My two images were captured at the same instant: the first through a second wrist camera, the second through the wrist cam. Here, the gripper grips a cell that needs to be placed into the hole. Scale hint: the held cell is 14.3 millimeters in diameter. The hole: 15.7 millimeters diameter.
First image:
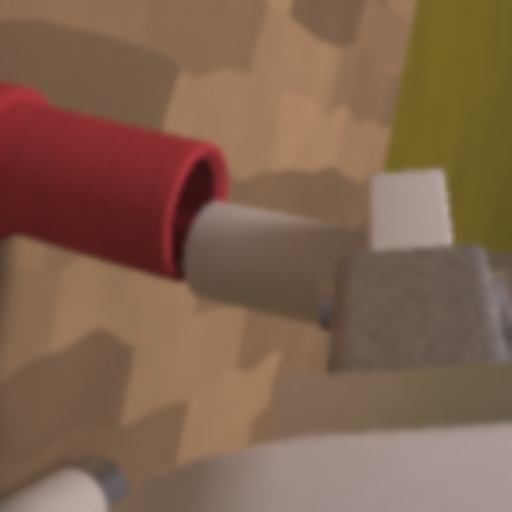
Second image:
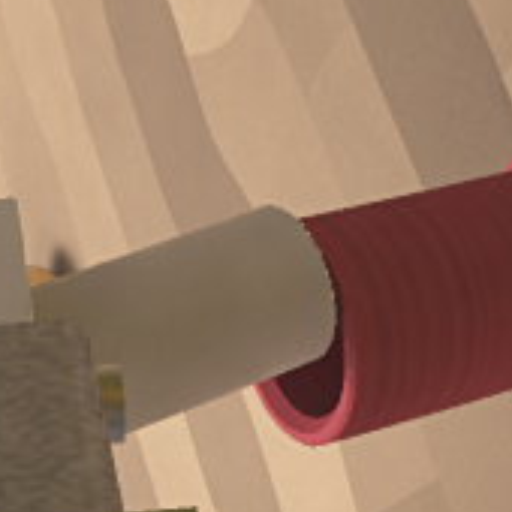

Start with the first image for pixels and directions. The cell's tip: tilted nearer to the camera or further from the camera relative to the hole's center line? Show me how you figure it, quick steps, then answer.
If it were straight, the cell would be seen about 69° from end-on
It's seen about 61° from end-on
Its back end leans 69 - 61 = 8° nearer to the camera, so its tip points further from the camera
Answer: further

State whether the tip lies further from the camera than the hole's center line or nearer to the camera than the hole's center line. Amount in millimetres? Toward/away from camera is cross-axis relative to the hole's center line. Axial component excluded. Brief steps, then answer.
The first image: tip at (208, 249), hole at (199, 213)
The second image: tip at (291, 281), hole at (290, 336)
Let g be the gap along the axis, d the offset away from the first image's camera, and s the offset downward in the first image
s ≈ 4.6 mm
In the first image it looks 2.4 mm out along the axis: 0.92 g + 0.38 d - 0.01 s = 2.4
In the second image it looks -4.7 mm across the axis (down is positive): -0.99 d - 0.13 s = -4.7
Solving: g = 0.9 mm, d = 4.1 mm
Answer: further, 4.1 mm

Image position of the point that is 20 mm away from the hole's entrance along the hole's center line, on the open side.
(333, 246)

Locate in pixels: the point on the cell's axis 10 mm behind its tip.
(269, 263)

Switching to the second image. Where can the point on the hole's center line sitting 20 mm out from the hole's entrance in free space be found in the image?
(88, 383)

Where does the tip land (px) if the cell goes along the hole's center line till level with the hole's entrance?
(301, 279)

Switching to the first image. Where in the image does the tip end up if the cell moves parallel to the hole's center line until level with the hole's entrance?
(201, 247)

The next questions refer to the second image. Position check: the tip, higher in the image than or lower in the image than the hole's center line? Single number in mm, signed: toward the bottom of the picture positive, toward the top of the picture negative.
-4.8
